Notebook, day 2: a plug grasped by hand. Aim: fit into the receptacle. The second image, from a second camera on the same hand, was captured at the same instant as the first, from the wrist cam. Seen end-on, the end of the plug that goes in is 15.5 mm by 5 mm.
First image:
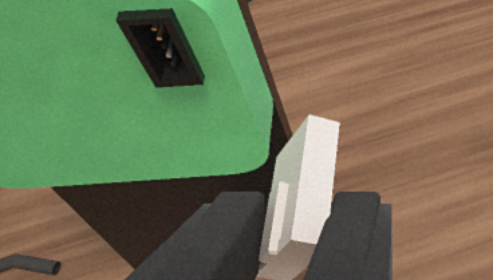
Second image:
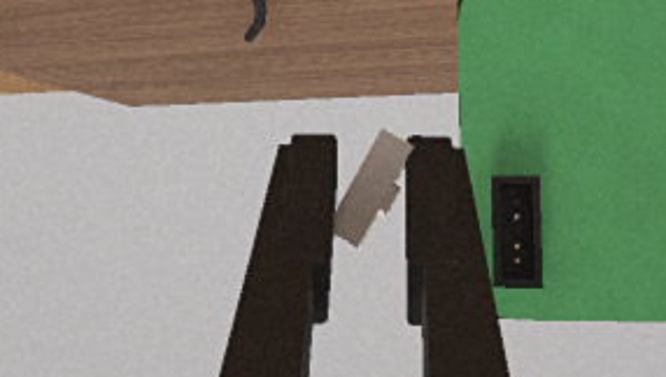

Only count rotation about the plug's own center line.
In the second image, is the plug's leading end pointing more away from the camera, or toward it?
Away

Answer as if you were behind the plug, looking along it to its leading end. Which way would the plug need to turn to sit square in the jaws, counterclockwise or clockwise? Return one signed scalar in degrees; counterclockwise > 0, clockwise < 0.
29

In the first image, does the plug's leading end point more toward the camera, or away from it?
Away
